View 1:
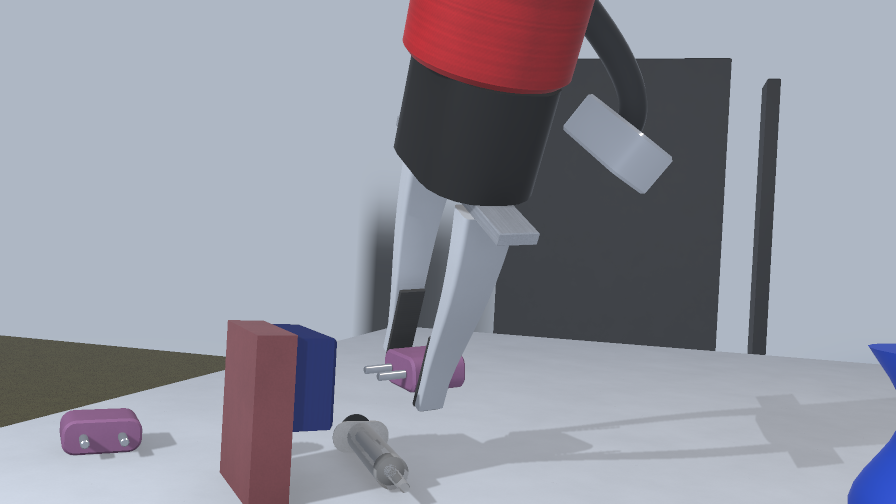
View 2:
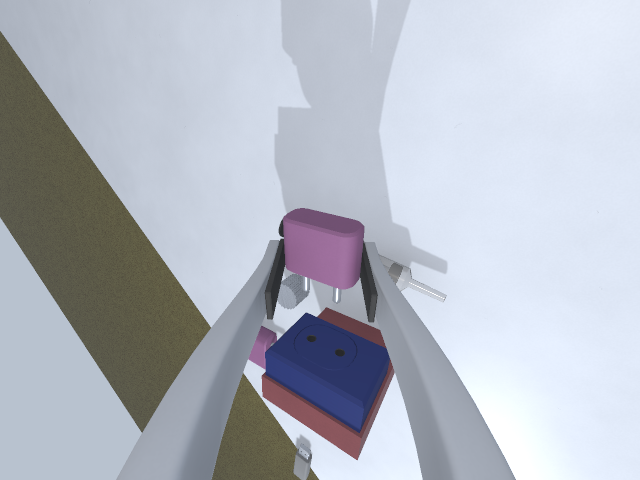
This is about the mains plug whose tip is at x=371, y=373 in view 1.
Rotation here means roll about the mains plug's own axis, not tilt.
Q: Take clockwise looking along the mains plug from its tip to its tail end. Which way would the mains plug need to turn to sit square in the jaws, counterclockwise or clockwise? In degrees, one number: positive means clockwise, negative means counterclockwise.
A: +28.7
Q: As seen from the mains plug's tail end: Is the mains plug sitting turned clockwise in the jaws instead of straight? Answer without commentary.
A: Yes
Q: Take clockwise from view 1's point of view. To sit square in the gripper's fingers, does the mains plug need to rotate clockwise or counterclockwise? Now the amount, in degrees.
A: 28.7 degrees clockwise
